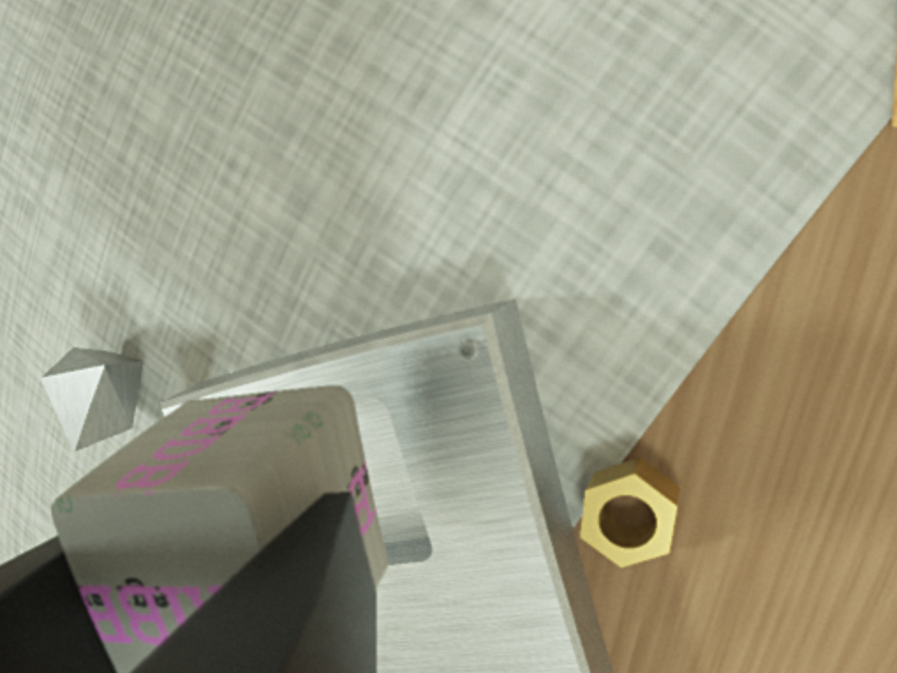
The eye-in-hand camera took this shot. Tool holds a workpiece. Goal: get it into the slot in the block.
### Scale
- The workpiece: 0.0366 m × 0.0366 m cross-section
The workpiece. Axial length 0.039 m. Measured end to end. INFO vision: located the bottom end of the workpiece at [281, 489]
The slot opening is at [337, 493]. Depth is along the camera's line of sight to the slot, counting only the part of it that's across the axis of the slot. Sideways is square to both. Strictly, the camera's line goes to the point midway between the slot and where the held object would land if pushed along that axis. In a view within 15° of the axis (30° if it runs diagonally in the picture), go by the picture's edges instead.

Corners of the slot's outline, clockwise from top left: [245, 427], [383, 394], [437, 559], [302, 576]
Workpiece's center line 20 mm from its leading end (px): [231, 545]
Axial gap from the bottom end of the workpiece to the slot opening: 26 mm
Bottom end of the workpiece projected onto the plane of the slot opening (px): [345, 438]
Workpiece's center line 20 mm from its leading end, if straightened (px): [218, 540]
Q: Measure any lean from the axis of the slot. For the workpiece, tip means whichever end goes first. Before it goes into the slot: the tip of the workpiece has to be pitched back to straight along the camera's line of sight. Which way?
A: Toward the lens
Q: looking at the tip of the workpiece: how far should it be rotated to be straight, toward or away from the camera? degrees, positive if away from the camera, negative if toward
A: -5°
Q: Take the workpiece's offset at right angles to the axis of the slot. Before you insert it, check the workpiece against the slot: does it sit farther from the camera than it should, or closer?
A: Closer
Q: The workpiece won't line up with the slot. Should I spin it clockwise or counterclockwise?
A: Spin it 9° counterclockwise.
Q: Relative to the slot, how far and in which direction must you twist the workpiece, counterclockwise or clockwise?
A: Twist it 9° counterclockwise.
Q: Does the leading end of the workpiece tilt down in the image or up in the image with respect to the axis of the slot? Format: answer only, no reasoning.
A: Up
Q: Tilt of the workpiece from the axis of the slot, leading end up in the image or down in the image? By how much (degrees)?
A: 5° up
